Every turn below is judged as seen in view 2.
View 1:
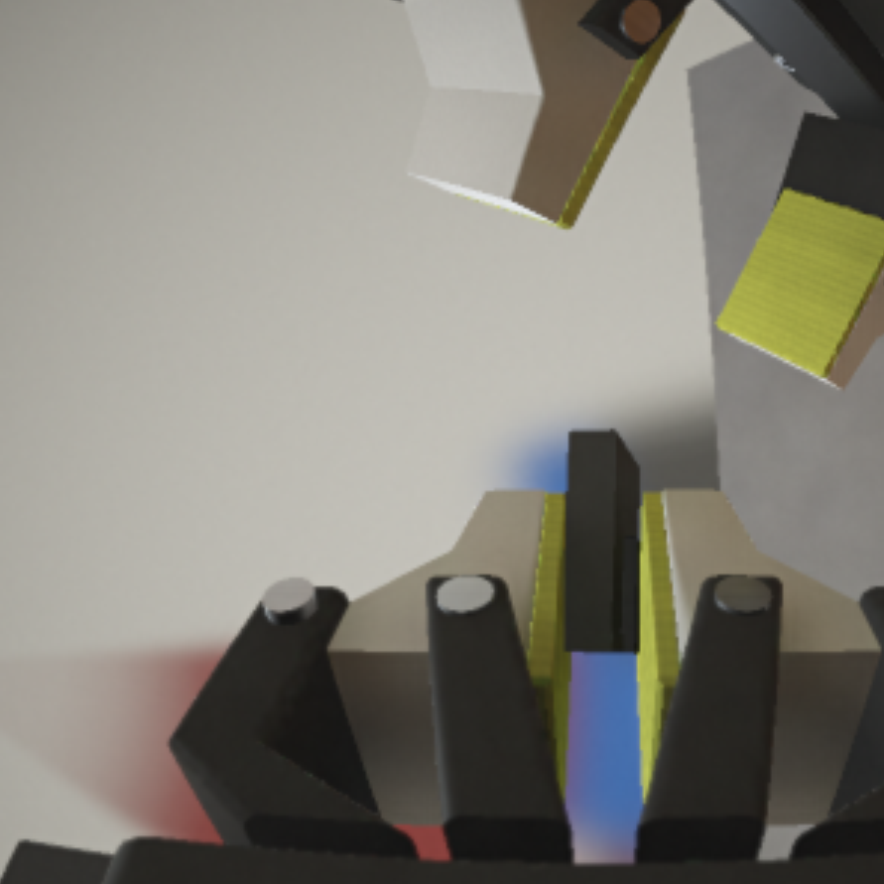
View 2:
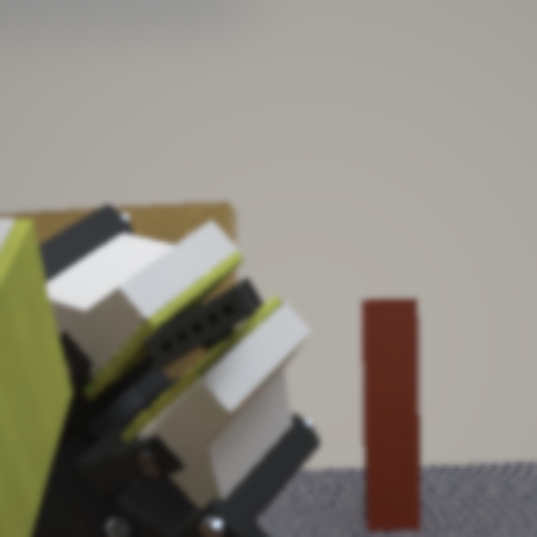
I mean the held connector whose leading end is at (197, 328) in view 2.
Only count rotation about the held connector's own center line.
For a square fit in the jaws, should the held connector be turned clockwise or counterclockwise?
Counterclockwise
